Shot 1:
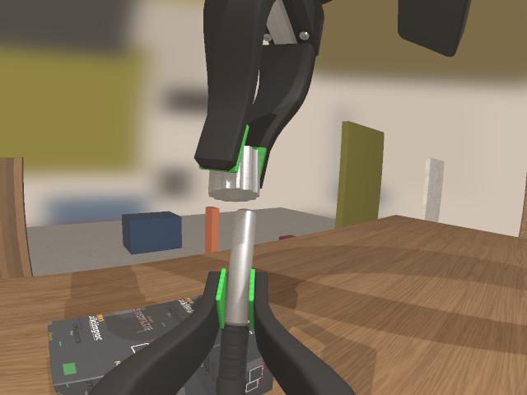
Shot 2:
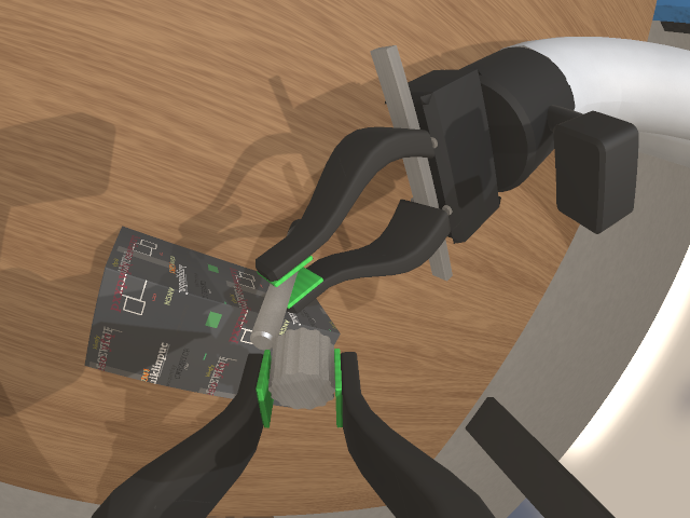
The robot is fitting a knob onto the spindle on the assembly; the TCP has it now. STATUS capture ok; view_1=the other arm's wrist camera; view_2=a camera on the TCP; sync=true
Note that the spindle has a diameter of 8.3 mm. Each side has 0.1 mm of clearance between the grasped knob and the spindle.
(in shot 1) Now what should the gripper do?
Tilt the knob's rear end 5° right and 6° farther from the camera, pivoting on its leading end. Move the knob 5.0 mm right and 12.1 mm farther from the camera. Then slide it straight on.
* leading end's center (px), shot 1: [233, 195]
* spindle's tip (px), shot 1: [245, 211]
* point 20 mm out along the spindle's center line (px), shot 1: [250, 165]
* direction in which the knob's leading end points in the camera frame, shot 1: [0.00, 0.96, -0.27]
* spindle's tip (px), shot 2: [262, 343]
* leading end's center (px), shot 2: [303, 348]
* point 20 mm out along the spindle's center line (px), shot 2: [245, 395]
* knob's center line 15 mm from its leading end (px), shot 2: [301, 390]
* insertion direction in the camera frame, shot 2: [0.08, -0.56, 0.83]
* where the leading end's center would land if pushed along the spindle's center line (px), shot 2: [304, 345]
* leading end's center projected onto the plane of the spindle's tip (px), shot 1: [233, 198]
